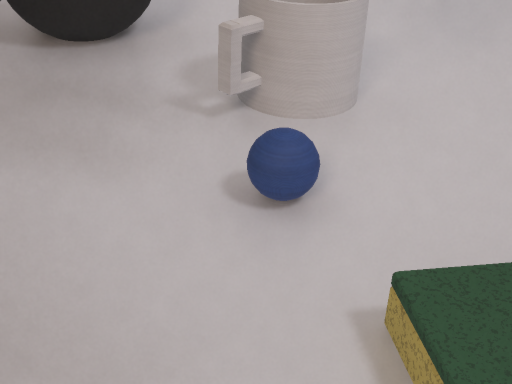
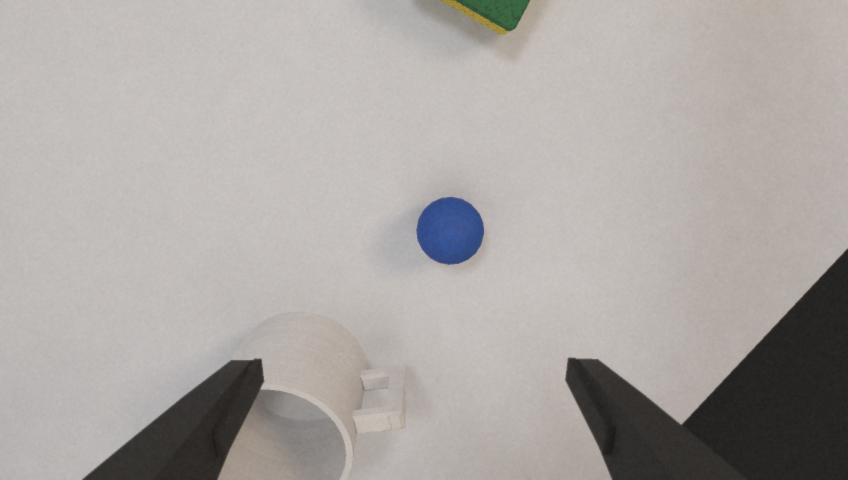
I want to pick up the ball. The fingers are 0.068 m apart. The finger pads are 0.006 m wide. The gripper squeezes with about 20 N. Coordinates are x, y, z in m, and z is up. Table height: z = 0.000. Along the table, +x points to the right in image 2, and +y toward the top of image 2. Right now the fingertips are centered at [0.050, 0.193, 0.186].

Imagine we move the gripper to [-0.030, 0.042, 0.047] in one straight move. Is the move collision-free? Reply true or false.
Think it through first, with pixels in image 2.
Path of the gripper's tip: [415, 368] to [287, 448]
Height above the table: 0.186 m to 0.047 m
After 0.192 m, a finger hits the mug at [351, 456].
Answer: false

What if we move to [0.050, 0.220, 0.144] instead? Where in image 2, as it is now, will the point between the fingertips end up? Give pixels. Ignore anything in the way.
[415, 205]

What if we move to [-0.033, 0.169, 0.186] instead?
[71, 458]

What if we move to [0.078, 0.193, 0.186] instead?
[541, 367]

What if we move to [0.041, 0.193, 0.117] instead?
[392, 258]
